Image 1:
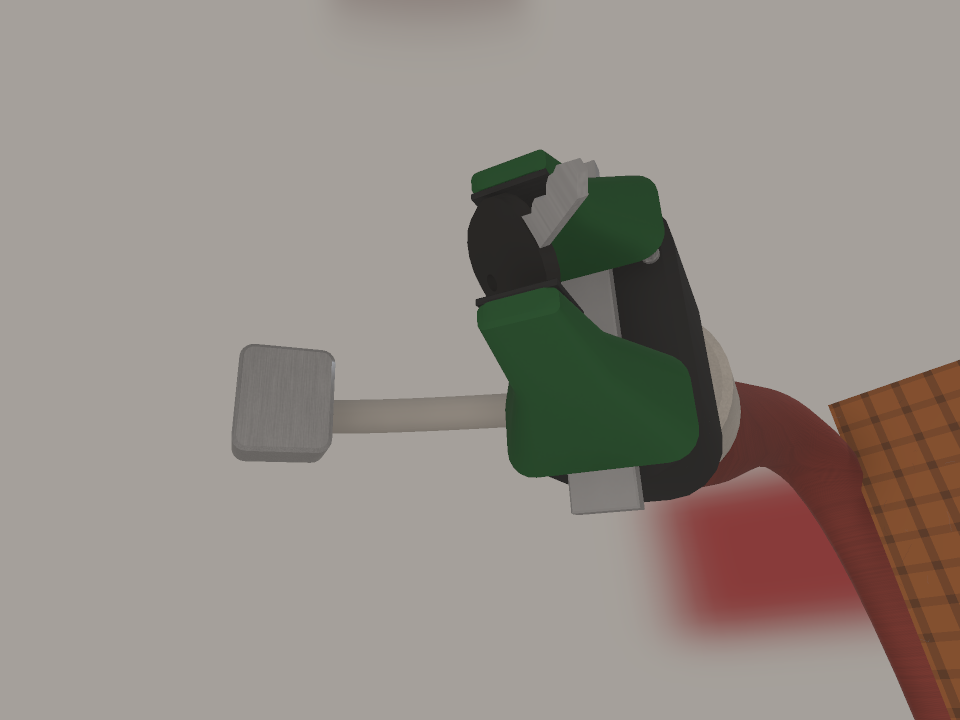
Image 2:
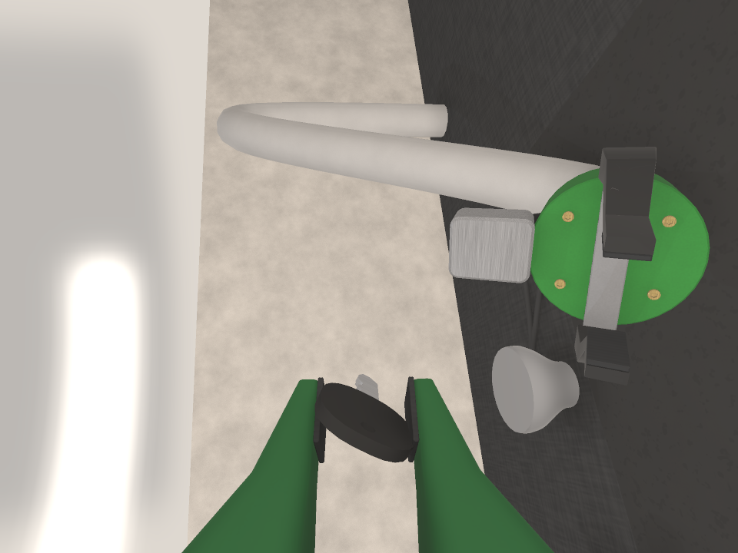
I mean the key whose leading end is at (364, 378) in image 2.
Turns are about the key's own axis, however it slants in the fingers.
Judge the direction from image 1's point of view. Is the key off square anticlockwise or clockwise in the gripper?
Anticlockwise
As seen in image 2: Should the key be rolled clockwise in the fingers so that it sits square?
No
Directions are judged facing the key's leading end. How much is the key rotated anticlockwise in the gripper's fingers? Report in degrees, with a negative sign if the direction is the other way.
+28
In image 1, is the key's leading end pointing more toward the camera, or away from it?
Toward
